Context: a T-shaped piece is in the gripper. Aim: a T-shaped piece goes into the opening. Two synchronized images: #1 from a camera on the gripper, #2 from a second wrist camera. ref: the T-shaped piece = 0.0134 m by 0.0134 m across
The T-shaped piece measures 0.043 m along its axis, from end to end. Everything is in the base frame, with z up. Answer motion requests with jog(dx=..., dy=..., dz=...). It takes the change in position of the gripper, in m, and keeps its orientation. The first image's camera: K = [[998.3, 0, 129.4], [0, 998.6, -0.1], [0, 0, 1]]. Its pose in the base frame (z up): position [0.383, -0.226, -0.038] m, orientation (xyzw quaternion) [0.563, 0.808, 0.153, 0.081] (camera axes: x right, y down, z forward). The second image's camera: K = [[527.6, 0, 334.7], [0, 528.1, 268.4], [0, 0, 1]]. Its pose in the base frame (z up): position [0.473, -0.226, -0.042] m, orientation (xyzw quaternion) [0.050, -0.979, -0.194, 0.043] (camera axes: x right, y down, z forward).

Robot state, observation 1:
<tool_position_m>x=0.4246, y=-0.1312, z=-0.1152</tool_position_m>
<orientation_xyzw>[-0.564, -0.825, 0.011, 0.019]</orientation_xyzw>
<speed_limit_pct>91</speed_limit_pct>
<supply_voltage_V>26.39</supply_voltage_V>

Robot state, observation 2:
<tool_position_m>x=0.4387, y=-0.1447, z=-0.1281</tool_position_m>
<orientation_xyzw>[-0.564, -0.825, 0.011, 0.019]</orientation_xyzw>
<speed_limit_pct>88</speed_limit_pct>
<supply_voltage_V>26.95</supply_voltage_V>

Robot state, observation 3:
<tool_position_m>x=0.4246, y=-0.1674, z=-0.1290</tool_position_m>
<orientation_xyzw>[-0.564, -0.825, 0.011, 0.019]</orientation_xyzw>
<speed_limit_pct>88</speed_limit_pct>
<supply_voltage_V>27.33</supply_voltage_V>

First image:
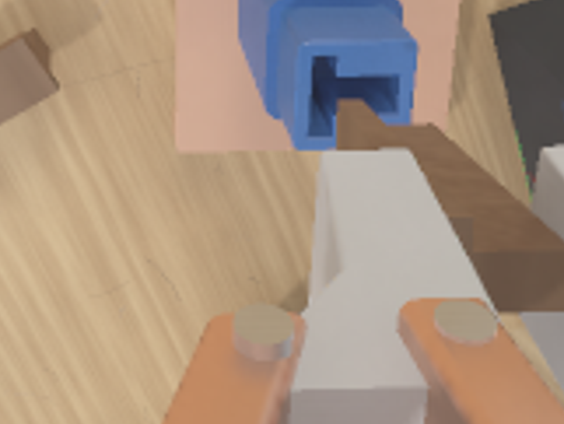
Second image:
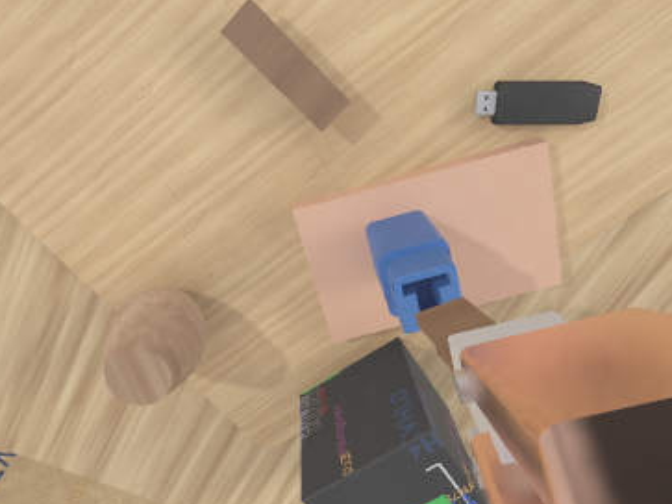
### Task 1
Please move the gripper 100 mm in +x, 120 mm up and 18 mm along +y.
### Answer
jog(dx=0.1000, dy=0.0180, dz=0.1200)
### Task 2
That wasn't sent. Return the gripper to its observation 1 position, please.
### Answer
jog(dx=0.0000, dy=0.0362, dz=0.0138)
